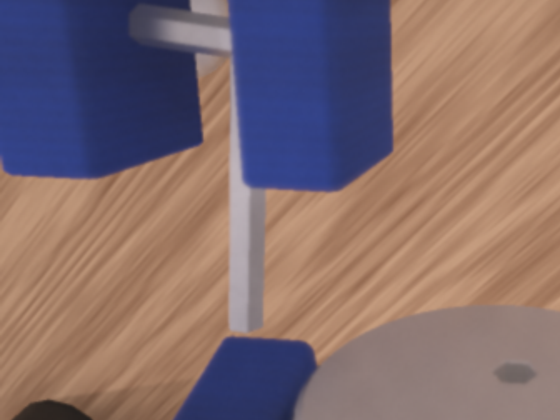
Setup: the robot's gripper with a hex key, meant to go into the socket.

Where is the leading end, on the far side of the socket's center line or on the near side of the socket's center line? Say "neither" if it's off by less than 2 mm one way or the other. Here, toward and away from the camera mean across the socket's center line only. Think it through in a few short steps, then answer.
Leading end at [245, 326], socket at [514, 371]
Gap along the axis ≈ 0.3 mm
Pushed straight in, it lands at [245, 328]
Its miss has a component of 63.6 px to the far side
Scale that way ≈ 4.16 px/mm
Offset = 63.6 / 4.16 = 15.3 mm
So: Far side
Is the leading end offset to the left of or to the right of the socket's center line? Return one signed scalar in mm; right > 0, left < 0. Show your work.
Leading end at [245, 326], socket at [514, 371]
Gap along the axis ≈ 0.3 mm
Pushed straight in, it lands at [245, 328]
Its miss has a component of 266.8 px left
Scale that way ≈ 8.84 px/mm
Offset = 266.8 / 8.84 = 30.2 mm
So: -30.2
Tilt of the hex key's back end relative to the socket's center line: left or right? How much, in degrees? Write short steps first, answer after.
Leading end at [245, 326]
10 mm back along its center line: [246, 250]
If it were straight, that would be at [237, 249]
The difference has a component of 9.2 px right
At about 9.16 px/mm, that's 9.2 / 9.16 = 1.0 mm
Its back end leans asin(1.0 / 10) = 6° that way, so its leading end points left
So: 6° right
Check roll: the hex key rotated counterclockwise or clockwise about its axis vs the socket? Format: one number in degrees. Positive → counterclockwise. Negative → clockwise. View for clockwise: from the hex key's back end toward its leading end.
0
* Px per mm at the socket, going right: 8.8
